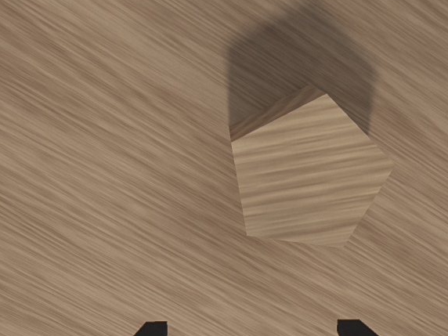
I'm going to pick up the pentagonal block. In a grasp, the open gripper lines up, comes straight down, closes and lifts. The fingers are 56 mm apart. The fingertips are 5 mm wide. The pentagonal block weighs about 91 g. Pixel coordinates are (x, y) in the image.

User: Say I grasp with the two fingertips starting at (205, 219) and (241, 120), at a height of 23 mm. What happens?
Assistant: It slips out as the fingers close.
